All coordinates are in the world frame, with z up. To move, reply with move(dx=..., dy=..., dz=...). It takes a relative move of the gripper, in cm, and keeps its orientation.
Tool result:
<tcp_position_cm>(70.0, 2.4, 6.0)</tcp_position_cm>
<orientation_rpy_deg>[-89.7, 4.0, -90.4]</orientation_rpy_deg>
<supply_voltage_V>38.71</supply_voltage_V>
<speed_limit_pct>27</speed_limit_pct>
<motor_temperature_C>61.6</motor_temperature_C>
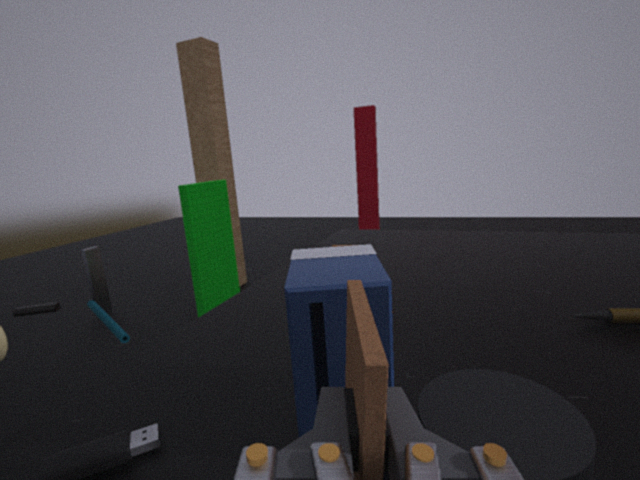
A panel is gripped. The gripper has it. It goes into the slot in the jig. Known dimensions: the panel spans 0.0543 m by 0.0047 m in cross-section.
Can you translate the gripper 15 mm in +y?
move(dx=0.0, dy=1.5, dz=0.0)
